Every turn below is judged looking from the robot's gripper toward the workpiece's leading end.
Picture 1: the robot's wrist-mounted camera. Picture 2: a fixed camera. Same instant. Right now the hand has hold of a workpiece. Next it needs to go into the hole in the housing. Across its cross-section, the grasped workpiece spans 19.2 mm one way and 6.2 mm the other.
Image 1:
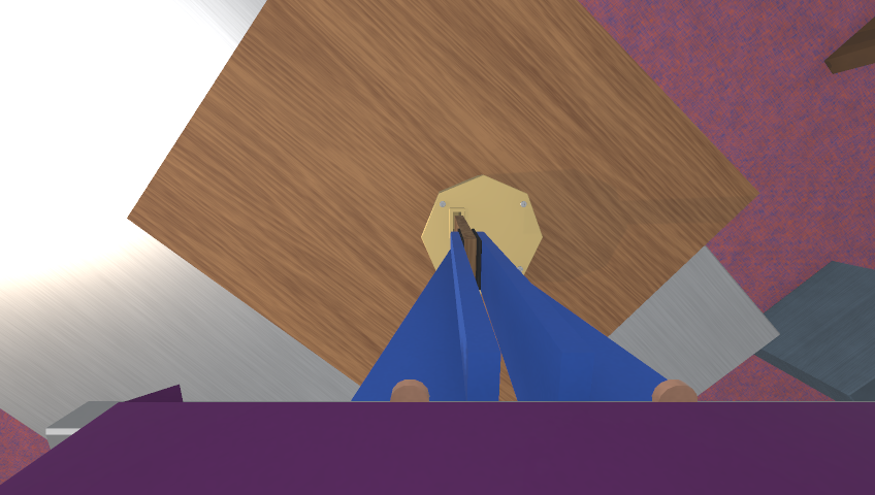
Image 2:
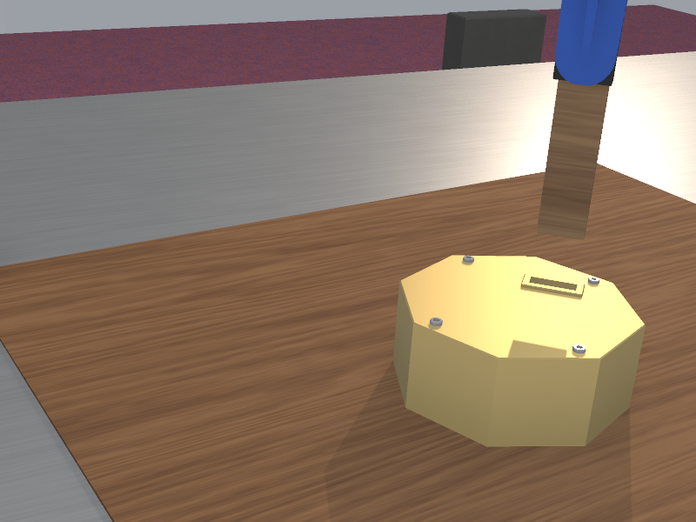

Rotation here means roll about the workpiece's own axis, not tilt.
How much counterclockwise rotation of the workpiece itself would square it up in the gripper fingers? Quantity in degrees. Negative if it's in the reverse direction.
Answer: 0.0

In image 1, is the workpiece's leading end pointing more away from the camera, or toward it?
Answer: Away
